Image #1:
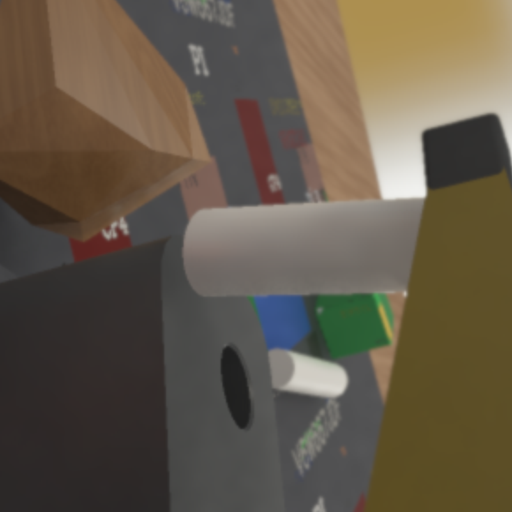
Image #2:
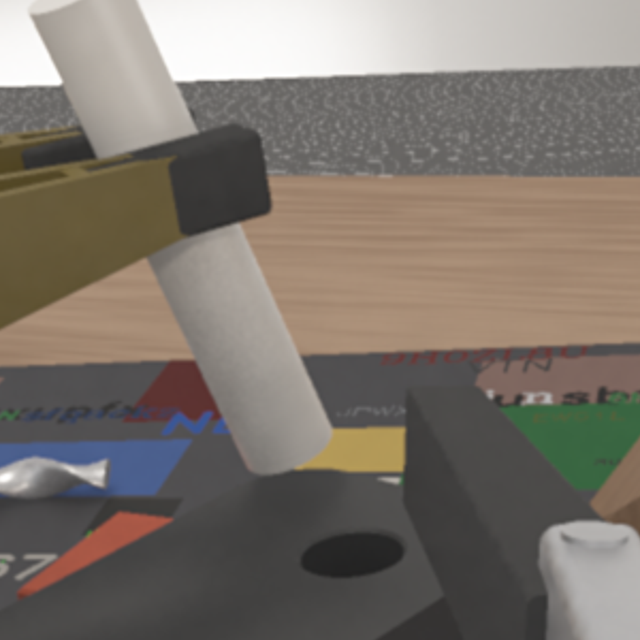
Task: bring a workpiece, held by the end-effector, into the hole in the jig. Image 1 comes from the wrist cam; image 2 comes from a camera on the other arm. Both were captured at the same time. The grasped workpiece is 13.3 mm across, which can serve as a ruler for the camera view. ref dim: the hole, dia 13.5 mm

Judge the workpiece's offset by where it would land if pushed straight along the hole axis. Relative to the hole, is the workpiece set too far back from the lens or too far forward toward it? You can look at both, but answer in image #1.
Too far forward toward the lens, 15.7 mm.
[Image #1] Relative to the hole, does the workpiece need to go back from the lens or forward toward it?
Back from the lens, 15.7 mm.
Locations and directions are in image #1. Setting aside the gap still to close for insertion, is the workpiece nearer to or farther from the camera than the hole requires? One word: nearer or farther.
nearer
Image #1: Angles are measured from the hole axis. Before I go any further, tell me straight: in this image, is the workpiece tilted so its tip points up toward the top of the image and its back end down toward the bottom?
Yes
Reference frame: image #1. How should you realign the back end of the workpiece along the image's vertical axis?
Tilt it up
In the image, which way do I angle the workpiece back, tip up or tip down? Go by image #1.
Tip down
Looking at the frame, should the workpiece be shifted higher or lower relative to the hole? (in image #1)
Lower
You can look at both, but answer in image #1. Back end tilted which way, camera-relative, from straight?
Toward the camera.
